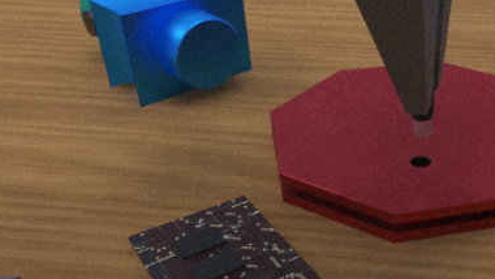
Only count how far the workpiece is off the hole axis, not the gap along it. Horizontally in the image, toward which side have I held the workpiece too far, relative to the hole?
The right.
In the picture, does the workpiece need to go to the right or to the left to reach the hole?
It needs to go to the left.
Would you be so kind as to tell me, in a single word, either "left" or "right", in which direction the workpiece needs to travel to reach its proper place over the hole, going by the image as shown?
left
